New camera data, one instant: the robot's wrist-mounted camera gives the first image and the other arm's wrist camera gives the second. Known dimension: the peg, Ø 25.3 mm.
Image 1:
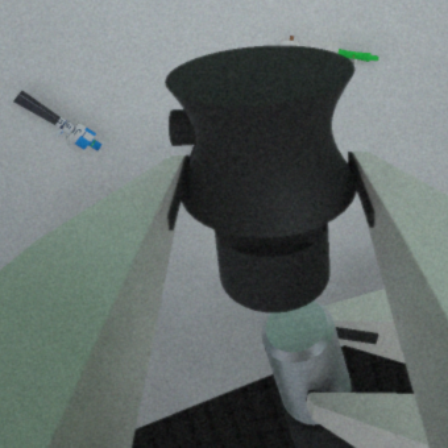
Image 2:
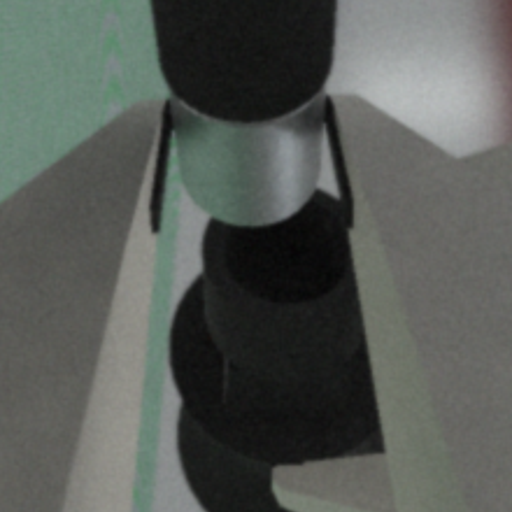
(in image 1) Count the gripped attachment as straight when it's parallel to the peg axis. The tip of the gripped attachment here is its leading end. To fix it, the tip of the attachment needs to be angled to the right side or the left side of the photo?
It needs to be angled to the right side.
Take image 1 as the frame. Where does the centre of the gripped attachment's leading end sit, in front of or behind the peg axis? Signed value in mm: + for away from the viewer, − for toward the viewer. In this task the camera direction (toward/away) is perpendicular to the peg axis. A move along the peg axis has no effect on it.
-6
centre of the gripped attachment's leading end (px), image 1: (274, 269)
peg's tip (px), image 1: (295, 323)
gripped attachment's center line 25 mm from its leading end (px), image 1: (268, 198)
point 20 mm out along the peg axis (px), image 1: (281, 276)
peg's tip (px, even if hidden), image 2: (249, 166)
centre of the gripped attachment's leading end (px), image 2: (285, 245)
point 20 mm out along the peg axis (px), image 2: (252, 224)
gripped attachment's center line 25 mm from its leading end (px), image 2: (284, 323)
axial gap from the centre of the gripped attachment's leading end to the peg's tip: 29 mm
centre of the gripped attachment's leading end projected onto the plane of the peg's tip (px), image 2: (286, 164)
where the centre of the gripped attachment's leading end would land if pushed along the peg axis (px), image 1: (296, 340)
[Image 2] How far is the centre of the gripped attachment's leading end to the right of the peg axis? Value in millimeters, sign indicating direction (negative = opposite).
7
